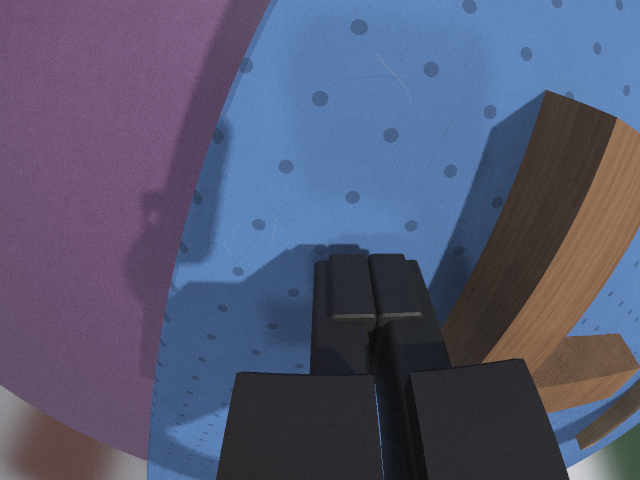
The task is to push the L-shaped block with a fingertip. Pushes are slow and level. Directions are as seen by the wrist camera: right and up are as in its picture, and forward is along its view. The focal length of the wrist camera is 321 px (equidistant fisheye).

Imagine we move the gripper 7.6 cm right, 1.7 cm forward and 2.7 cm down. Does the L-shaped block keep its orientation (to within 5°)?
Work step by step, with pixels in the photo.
The push goes from (363, 292) to (541, 343).
In the photo, it goes mostly right.
The center of mass is at (547, 344).
The push's line passes through the center of mass.
Pushing right, through the center of mass, slides it with almost no turn.
Answer: Yes.

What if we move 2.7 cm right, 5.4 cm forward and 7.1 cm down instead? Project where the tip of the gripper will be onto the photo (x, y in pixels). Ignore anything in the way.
(398, 413)
